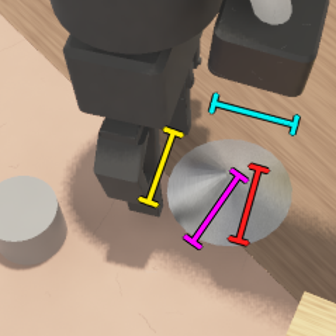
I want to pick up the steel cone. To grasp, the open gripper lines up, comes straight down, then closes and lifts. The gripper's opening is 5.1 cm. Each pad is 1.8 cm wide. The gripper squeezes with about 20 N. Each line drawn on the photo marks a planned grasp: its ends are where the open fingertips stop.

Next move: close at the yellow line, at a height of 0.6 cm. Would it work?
No.
